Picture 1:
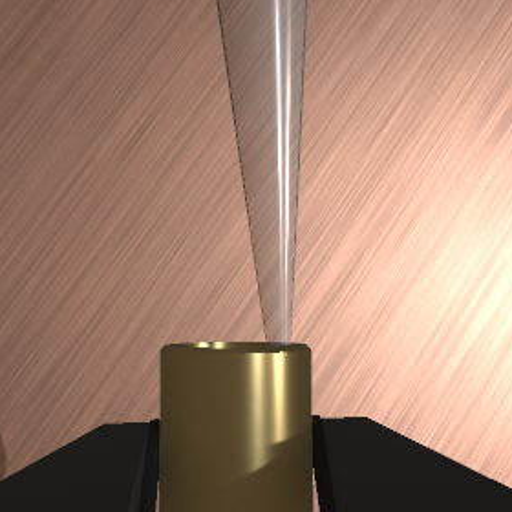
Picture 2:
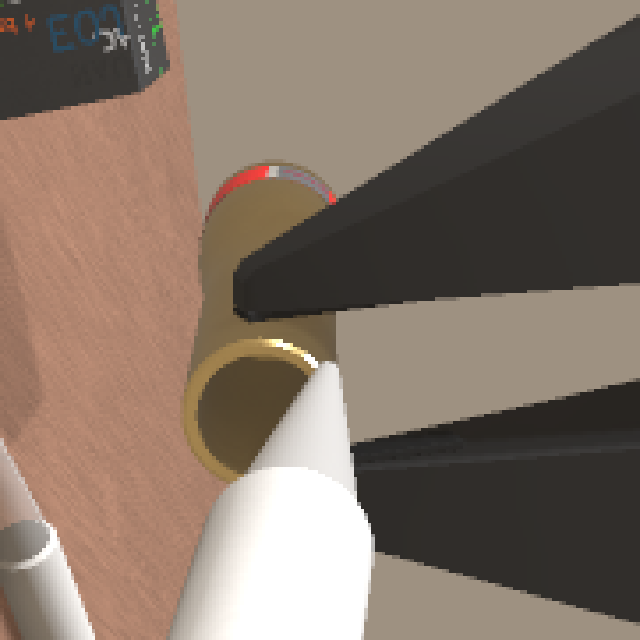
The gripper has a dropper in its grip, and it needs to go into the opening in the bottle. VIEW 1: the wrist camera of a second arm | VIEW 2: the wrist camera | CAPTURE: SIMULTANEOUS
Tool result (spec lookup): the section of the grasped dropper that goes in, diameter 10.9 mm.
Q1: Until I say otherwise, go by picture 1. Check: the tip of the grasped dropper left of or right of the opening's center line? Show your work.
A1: Tip at [278, 345], opening at [235, 344]
Gap along the axis ≈ 0.2 mm
Pushed straight in, it lands at [278, 348]
Its miss has a component of 43.0 px right
Scale that way ≈ 10.86 px/mm
Offset = 43.0 / 10.86 = 4.0 mm
So: Right
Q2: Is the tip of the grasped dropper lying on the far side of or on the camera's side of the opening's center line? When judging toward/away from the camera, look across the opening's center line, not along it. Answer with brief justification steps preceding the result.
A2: Picture 1: tip at [278, 345], opening at [235, 344]
Picture 2: tip at [327, 373], opening at [260, 416]
Let g be the gap along the axis, d the offset away from picture 1's camera, and s the offset to the right in picture 1
s ≈ 4.0 mm
In picture 1 it looks -0.1 mm out along the axis: 1.0 g + 0.05 d = -0.1
In picture 2 it looks 5.7 mm across the axis (right is positive): -0.99 d - 0.1 s = 5.7
Solving: g = 0.2 mm, d = -6.2 mm
So: Camera's side
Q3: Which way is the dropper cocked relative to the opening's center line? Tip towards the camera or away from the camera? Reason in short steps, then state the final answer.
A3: If it were straight, the dropper would be seen about 87° from end-on
It's seen about 91° from end-on
Its tail end leans 91 - 87 = 4° away from the camera, so its tip points towards the camera
So: Towards
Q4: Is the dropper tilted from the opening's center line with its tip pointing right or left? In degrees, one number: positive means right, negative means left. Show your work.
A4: Tip at [278, 345]
20 mm back along its center line: [268, 126]
If it were straight, that would be at [276, 123]
The difference has a component of 8.1 px left
At about 10.76 px/mm, that's 8.1 / 10.76 = 0.8 mm
Its tail end leans asin(0.8 / 20) = 2° that way, so its tip points right
So: 2
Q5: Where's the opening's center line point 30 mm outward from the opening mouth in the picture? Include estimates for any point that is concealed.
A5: [234, 33]
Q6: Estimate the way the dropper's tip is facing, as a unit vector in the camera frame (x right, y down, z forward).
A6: [0.04, 0.97, -0.24]
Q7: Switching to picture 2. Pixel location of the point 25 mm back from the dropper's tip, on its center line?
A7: [306, 464]
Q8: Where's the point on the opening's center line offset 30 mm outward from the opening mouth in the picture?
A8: [252, 520]
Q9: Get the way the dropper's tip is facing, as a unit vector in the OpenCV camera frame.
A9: [0.14, -0.25, 0.96]
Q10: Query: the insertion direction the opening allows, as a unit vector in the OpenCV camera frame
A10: [0.06, -0.21, 0.98]
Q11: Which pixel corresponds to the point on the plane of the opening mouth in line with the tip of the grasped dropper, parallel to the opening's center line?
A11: [327, 372]
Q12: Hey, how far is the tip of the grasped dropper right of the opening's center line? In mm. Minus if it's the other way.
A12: 5.9
